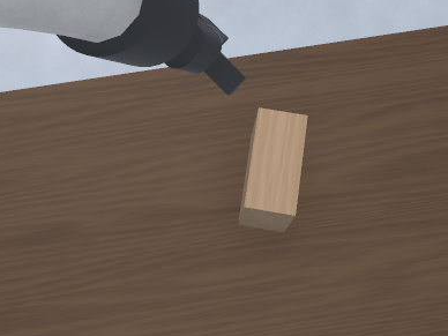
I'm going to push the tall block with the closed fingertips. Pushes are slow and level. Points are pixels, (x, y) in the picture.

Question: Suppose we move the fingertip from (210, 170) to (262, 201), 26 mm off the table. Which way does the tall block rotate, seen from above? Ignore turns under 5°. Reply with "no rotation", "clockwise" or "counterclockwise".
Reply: counterclockwise
